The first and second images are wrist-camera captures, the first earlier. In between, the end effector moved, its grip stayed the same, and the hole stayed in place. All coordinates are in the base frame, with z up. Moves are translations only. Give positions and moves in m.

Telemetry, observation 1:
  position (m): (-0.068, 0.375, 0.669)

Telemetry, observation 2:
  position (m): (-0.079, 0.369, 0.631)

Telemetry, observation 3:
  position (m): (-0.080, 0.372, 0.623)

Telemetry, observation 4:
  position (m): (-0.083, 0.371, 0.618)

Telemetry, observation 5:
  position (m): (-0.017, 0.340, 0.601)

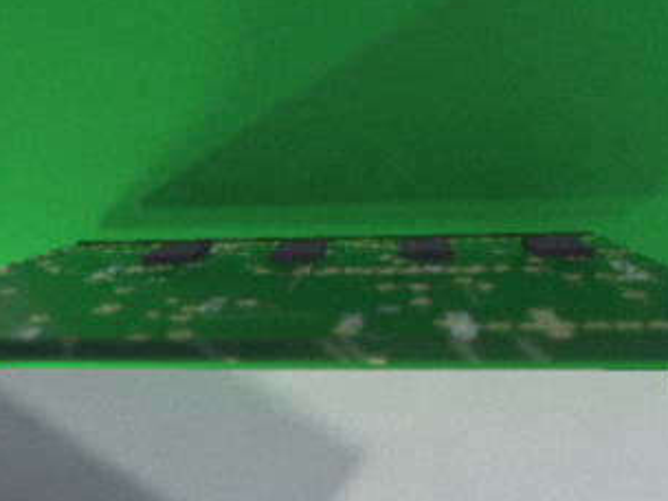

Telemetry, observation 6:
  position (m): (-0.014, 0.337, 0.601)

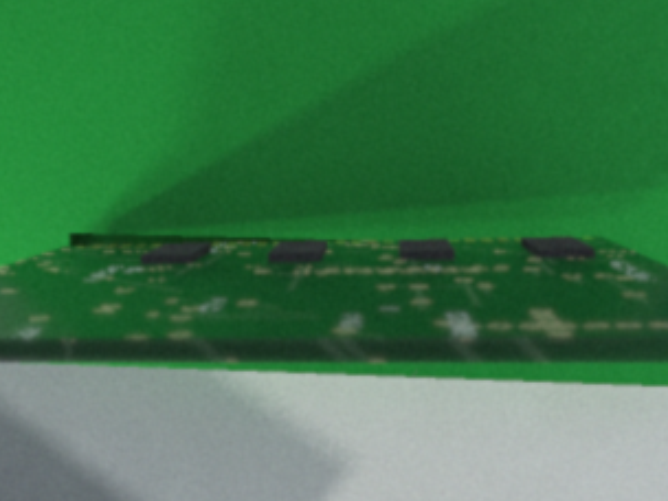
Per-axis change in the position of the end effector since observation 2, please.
(0.065, -0.032, -0.030)
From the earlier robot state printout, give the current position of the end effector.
(-0.014, 0.337, 0.601)
